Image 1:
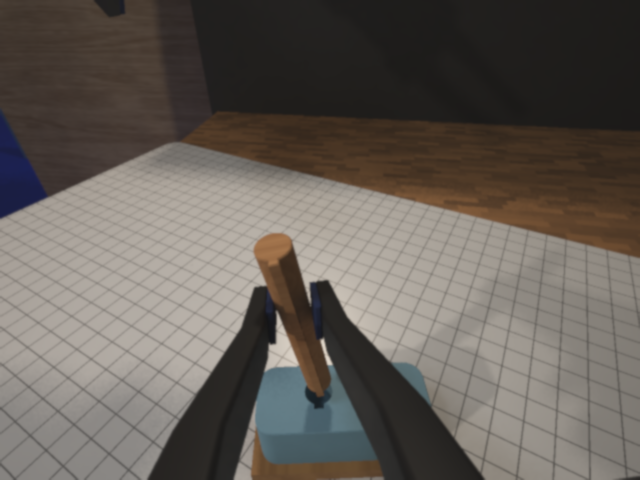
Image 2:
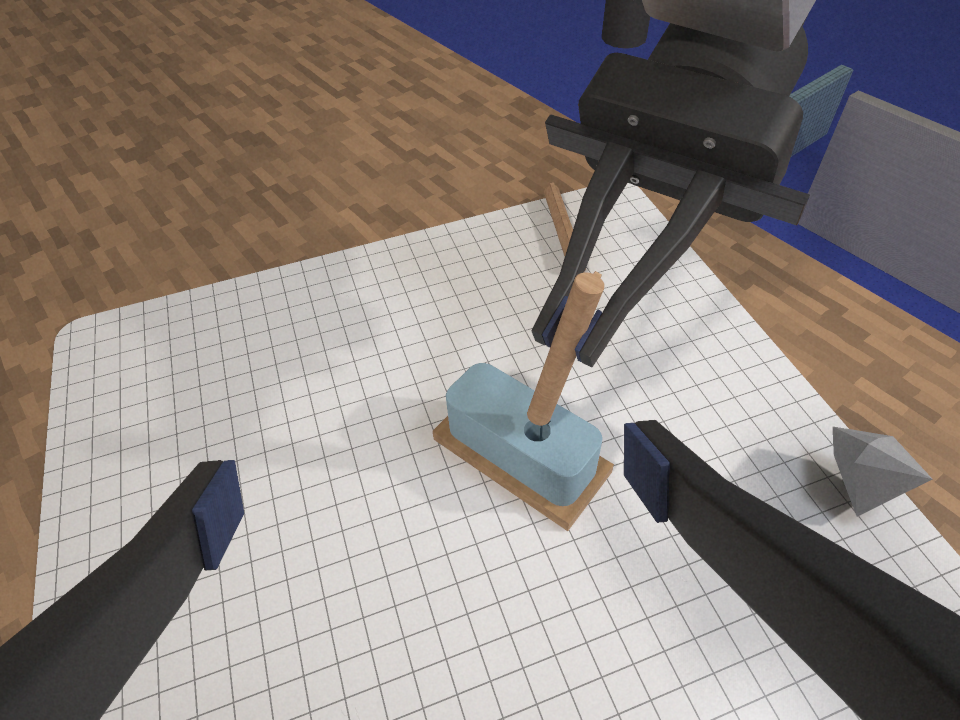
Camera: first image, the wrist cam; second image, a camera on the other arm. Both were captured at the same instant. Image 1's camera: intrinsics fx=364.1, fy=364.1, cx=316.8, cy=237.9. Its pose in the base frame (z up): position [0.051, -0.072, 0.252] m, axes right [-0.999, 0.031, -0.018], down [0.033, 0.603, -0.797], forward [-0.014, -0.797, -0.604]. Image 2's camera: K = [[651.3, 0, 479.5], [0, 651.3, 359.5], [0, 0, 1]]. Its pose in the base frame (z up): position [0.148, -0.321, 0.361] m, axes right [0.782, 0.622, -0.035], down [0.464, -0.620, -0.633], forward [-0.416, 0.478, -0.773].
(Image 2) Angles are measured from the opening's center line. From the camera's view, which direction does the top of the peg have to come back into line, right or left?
Left
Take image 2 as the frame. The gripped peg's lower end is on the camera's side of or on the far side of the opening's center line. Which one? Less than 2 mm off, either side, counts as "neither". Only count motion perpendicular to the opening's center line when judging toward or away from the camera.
neither
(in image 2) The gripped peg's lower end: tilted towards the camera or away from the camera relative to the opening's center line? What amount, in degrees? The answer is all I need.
1° towards
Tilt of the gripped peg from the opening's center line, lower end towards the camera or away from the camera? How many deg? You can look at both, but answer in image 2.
1° towards
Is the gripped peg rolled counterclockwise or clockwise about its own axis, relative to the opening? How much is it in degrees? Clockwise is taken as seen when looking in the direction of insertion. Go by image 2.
5° counterclockwise
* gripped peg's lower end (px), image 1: [318, 379]
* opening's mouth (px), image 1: [318, 391]
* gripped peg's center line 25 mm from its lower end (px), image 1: [309, 353]
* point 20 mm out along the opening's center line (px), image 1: [317, 367]
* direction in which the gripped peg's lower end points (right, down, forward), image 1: [0.15, 0.71, 0.69]
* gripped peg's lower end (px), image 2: [538, 415]
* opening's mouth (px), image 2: [537, 430]
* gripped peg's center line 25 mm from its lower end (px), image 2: [550, 384]
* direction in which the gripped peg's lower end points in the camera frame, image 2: [-0.15, 0.63, 0.76]
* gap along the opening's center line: 11 mm
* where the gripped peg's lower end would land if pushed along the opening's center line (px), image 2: [537, 428]
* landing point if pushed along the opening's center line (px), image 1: [319, 393]
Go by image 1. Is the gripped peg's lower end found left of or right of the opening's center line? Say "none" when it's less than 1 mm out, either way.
none
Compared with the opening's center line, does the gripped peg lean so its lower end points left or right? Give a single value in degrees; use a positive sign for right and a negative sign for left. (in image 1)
8
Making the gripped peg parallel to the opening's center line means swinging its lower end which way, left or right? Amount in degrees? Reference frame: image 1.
8° left
